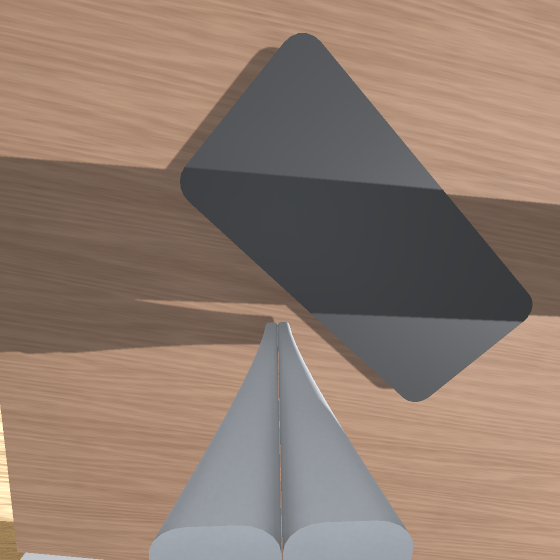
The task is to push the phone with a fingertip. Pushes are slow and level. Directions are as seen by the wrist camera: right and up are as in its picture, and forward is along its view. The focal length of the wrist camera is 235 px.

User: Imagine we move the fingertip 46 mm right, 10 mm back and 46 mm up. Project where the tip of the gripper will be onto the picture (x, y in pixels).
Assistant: [379, 238]

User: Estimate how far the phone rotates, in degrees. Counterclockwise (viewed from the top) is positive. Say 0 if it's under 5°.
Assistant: 0

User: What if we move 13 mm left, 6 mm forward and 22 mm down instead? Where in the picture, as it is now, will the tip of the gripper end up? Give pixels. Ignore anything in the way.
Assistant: [253, 375]

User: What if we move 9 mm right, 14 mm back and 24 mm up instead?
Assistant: [297, 289]

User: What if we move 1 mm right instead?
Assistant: [280, 335]
